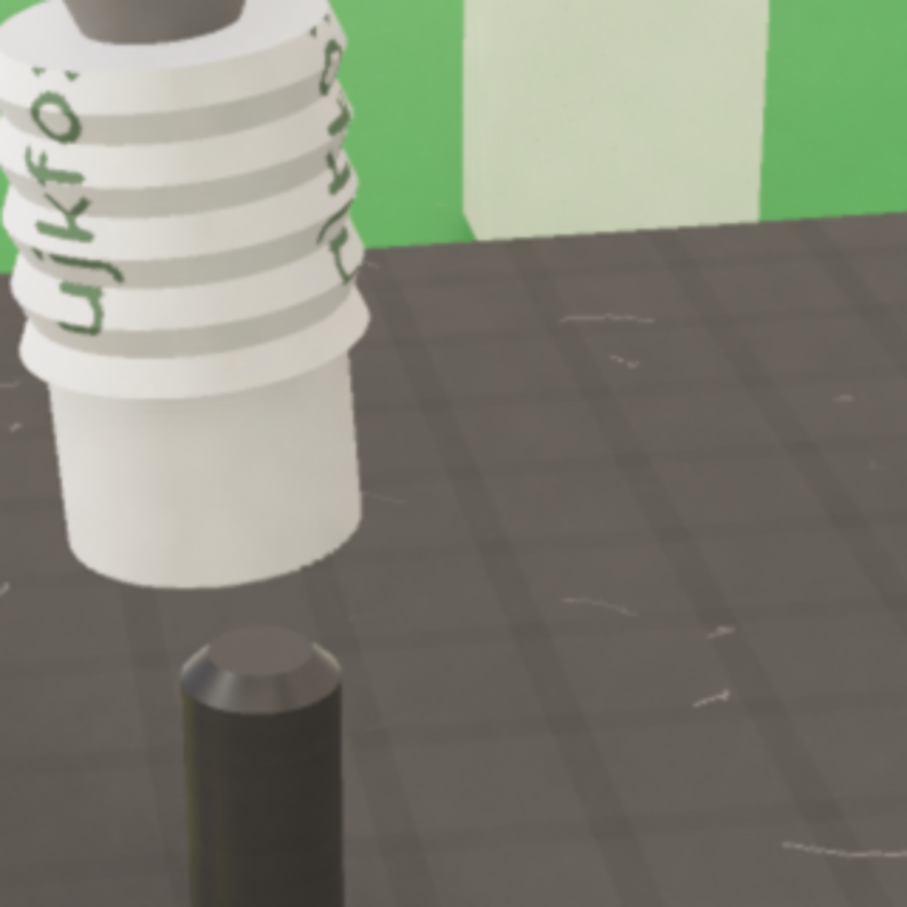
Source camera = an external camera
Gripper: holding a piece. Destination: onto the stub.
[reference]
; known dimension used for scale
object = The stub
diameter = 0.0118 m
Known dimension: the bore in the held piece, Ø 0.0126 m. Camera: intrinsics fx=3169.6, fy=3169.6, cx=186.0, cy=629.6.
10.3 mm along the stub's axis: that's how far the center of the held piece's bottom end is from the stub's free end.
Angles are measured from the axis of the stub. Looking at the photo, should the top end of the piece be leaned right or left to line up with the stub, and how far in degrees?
Right, 3.8°
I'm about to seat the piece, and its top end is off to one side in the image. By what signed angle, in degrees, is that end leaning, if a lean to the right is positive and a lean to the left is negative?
-3.8°
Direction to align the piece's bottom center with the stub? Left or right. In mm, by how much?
right, 3.0 mm
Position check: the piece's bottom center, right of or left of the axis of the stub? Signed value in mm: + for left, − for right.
3.0
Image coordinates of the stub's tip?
[260, 650]
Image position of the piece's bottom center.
[215, 526]
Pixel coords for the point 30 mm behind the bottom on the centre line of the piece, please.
[172, 125]
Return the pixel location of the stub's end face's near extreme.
[261, 676]
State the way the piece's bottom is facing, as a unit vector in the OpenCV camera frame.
[0.10, 0.89, 0.44]
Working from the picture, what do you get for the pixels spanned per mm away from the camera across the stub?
6.4
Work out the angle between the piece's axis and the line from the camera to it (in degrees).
65.5°
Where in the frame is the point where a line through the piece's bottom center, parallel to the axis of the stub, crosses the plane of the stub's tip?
[219, 651]
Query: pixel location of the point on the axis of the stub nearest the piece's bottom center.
[256, 524]
